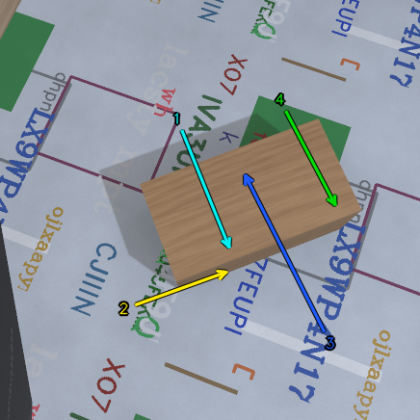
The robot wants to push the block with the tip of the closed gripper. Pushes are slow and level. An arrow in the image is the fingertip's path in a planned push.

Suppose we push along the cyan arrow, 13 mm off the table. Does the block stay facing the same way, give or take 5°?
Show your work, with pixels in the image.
The push goes from [182, 131] to [228, 246].
In the image, it goes mostly down.
The center of mass is at [246, 208]. Projected to the push's height, it's at [245, 212].
The push's line passes left of the center of mass.
Pushing down, left of the center of mass, turns it counterclockwise.
Answer: No.
